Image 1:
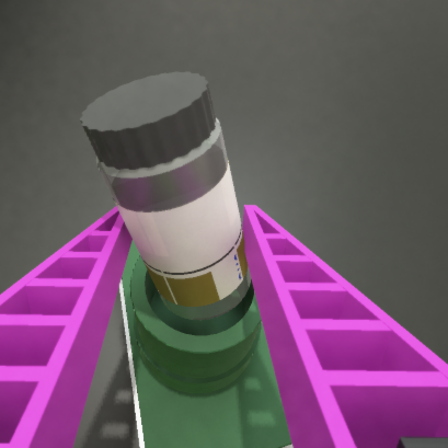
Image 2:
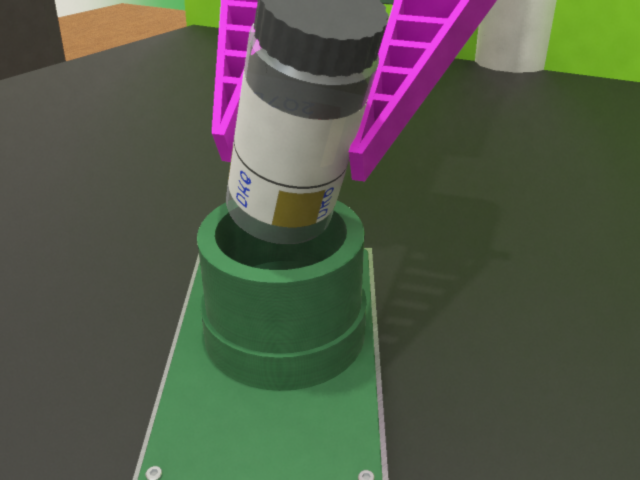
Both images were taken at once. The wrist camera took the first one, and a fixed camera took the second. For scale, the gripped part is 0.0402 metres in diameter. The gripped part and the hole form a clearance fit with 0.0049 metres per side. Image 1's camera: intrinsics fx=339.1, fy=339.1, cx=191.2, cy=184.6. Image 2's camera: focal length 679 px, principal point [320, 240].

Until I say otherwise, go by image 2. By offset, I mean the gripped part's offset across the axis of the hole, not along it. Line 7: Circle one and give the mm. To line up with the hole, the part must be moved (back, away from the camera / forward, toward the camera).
Forward, toward the camera, 4.6 mm
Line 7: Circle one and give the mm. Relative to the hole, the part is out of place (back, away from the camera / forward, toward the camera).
Back, away from the camera, 4.6 mm
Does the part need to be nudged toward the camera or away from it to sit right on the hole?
Toward it
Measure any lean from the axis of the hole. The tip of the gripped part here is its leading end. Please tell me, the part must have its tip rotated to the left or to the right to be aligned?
To the right.
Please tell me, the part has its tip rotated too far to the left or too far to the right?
Too far to the left.
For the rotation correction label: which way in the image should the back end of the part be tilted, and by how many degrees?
Left, 11°
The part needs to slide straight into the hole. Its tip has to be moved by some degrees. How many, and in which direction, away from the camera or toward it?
14 degrees, toward the camera.
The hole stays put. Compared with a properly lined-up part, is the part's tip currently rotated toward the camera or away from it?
The tip is rotated 14° away from the camera.
